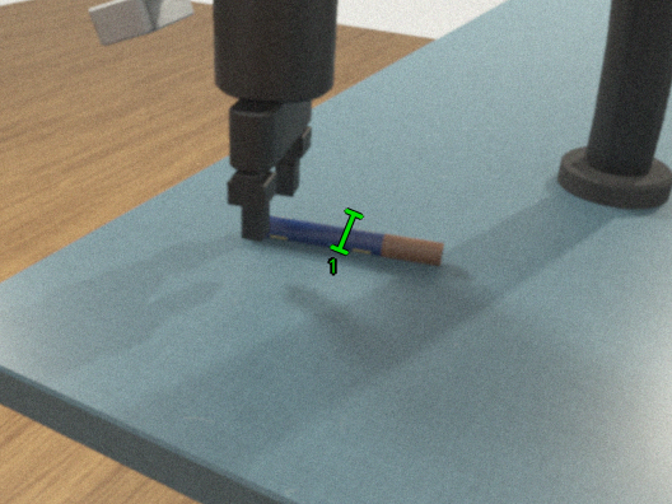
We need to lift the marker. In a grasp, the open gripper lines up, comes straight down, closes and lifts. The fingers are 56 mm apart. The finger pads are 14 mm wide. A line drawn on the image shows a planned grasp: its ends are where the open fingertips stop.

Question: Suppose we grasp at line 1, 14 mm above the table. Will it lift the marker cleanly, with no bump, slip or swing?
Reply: No
